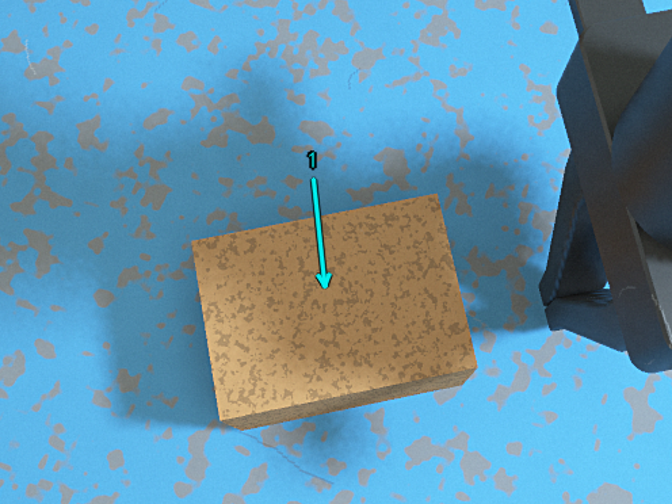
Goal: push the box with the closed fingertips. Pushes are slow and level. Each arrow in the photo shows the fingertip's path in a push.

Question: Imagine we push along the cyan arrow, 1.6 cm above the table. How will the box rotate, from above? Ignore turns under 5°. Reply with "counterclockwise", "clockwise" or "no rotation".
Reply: no rotation
